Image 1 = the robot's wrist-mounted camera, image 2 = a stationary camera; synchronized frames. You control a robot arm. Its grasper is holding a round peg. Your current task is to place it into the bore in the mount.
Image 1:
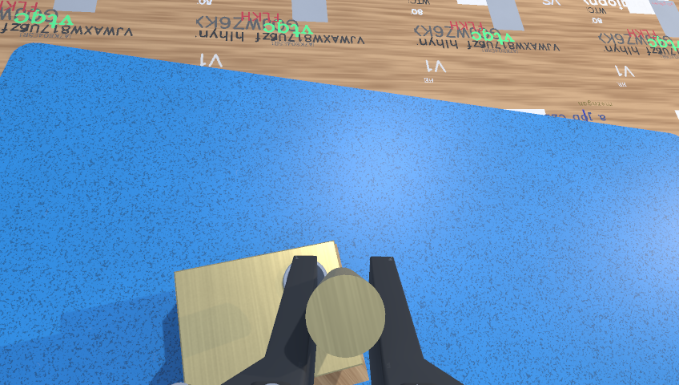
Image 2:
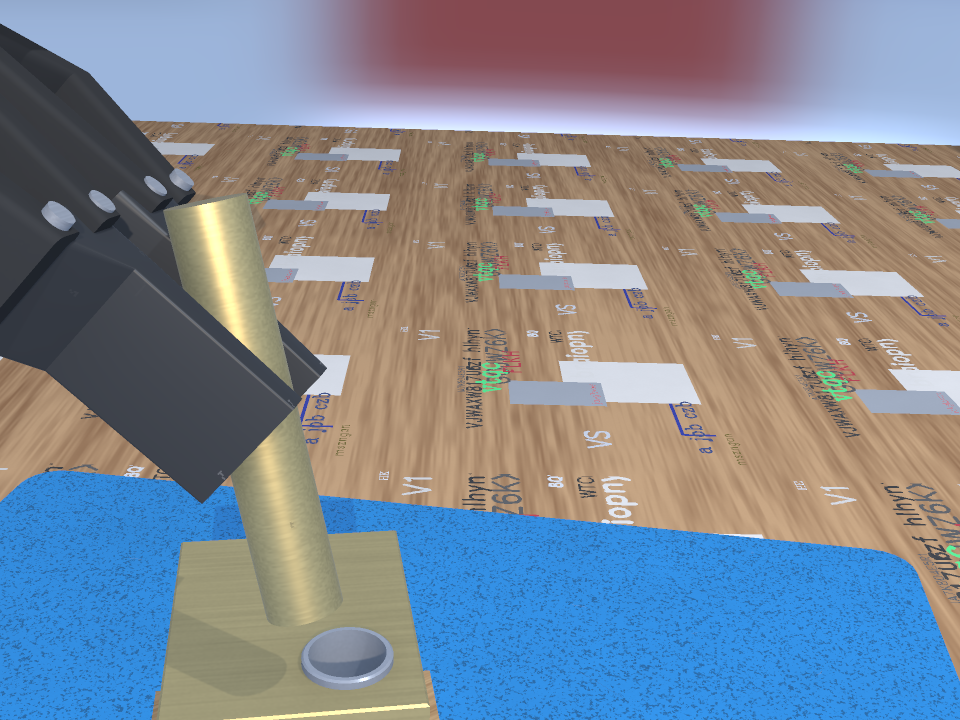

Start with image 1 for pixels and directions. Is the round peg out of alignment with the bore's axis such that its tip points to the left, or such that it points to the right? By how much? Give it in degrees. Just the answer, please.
7° right
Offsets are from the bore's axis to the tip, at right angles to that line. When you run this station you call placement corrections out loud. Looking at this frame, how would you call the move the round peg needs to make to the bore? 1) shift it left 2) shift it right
1
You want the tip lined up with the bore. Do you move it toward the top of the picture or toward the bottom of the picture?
Up
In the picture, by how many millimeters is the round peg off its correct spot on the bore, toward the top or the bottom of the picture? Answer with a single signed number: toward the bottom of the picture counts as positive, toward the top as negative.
+5.4 mm
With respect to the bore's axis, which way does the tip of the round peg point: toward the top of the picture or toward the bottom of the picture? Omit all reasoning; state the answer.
Up
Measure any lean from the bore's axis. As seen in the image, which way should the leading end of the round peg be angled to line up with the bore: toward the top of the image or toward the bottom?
bottom
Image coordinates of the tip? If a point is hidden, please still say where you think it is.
(341, 287)
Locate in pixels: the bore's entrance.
(305, 280)
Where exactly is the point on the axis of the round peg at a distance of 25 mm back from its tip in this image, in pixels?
(342, 292)
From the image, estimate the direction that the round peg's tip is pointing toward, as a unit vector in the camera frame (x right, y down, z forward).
[-0.01, 0.16, 0.99]
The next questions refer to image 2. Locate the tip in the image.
(305, 607)
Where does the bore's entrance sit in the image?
(347, 652)
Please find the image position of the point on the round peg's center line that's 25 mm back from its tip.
(273, 478)
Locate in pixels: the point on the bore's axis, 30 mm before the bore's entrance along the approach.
(345, 517)
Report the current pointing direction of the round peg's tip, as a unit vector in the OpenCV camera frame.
[0.19, 0.96, 0.23]
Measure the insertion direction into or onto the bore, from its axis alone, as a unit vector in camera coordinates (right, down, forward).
[-0.03, 0.93, 0.37]
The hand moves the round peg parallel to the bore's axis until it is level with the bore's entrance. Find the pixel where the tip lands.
(307, 689)
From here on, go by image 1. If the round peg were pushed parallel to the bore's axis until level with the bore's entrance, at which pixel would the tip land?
(335, 294)
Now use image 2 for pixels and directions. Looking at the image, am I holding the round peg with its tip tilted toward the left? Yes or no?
No
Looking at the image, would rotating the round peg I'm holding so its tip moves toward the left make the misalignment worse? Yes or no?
No
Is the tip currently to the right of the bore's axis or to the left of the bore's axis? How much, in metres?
0.0077 m left
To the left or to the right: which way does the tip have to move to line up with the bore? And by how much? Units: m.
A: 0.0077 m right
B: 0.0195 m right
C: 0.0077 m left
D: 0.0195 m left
A
